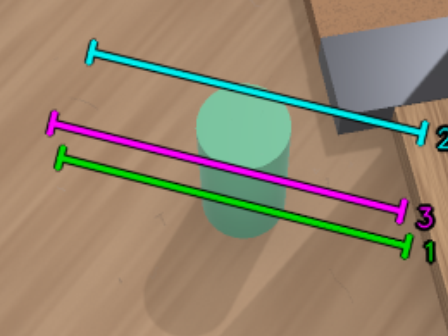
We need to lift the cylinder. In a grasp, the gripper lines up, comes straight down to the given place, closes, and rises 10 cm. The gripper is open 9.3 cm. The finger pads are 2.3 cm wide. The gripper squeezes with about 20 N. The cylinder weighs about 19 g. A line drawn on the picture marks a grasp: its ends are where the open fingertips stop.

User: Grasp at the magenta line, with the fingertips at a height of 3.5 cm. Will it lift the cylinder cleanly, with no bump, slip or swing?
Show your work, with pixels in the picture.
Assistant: Open fingertips: (52, 123) and (401, 211)
Way in: clear.
The fingers overlap it by 1.3 cm from their tips.
Width at the pads: 2.3 cm
Once gripped, the pads press on it head-on.
Weight: about 19 g
Center of mass: (243, 165), 0.4 cm horizontally from the middle of where it's gripped
The pads can hold that.
Answer: Yes.
